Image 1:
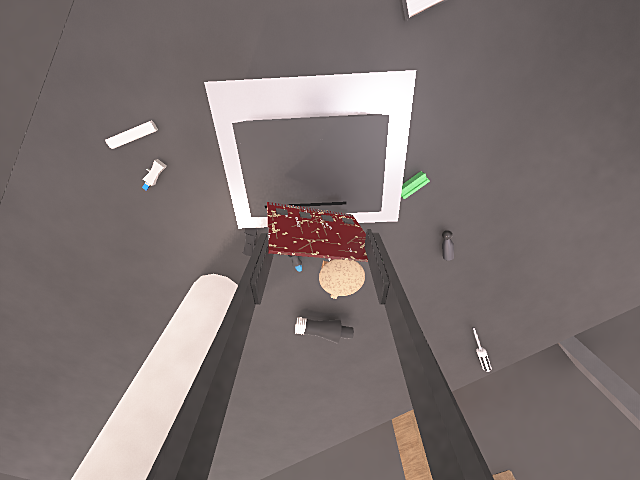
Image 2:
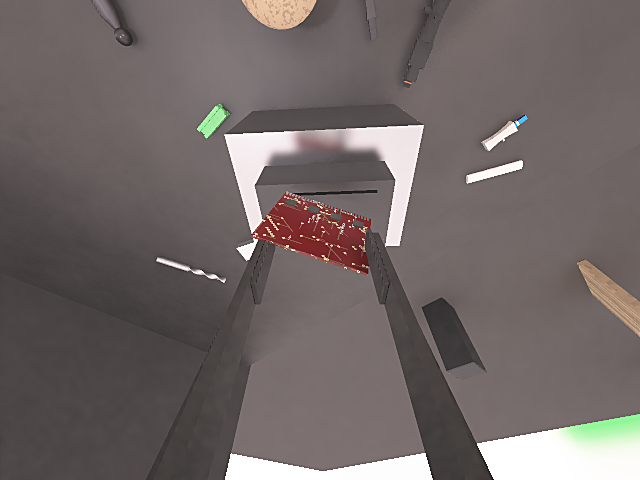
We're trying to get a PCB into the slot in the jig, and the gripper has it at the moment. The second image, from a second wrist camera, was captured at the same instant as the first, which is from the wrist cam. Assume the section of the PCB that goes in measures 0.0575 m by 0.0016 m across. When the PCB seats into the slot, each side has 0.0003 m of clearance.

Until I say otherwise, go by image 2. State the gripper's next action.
Tilt the PCB's rear end 11° to the right and 5° further from the camera, pivoting on its leading end. Roll it 17° anticlockwise, as seen from its rear end. Shift the PCB 5.0 mm to the right and 1.7 mm nearer to the camera. Then slide it straight in.
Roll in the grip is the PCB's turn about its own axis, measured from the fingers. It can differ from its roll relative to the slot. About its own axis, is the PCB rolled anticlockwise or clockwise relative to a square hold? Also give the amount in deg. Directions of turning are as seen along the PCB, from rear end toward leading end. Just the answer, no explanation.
Clockwise, 14°
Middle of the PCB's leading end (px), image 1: [311, 209]
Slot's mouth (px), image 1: [305, 204]
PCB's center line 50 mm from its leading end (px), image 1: [329, 253]
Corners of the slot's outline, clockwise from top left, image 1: [264, 205], [346, 201], [346, 204], [265, 208]
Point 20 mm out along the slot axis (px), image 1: [303, 216]
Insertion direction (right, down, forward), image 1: [-0.01, -0.48, 0.88]
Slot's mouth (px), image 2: [334, 192]
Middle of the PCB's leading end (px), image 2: [328, 206]
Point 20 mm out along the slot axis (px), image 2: [336, 207]
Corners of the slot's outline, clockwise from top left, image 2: [293, 193], [377, 189], [376, 192], [293, 196]
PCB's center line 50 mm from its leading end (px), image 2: [310, 251]
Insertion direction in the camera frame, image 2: [0.01, -0.62, 0.79]
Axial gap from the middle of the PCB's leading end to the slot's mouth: 14.0 mm
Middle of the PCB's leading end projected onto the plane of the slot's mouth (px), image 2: [327, 195]
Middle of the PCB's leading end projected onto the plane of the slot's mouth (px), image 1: [312, 202]
